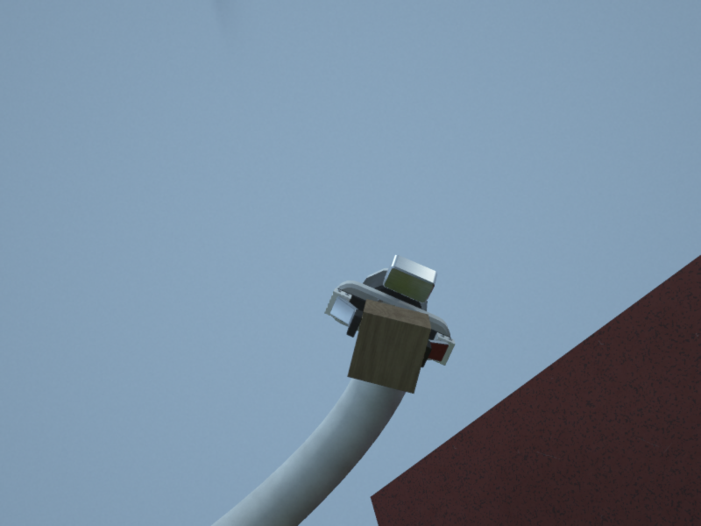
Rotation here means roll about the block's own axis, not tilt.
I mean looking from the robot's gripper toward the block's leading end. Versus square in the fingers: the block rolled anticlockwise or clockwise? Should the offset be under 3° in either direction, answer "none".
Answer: clockwise
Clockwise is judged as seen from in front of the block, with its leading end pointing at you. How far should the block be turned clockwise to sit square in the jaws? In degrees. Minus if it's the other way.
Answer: 10
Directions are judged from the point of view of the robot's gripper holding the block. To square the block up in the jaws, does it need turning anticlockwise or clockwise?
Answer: anticlockwise
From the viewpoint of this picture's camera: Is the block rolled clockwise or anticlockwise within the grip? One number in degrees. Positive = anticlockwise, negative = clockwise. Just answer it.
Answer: 10
